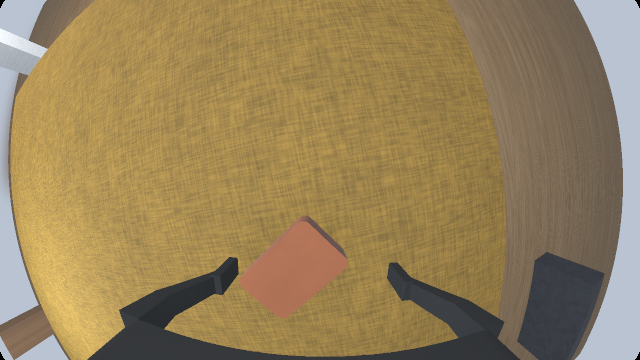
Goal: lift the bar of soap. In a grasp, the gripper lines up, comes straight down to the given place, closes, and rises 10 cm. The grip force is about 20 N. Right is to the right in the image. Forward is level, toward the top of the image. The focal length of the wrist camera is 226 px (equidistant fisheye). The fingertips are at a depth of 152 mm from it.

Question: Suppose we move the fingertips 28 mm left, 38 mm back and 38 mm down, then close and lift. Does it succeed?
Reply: No.

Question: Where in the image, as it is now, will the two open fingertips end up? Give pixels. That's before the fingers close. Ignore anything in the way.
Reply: (228, 284) and (343, 292)
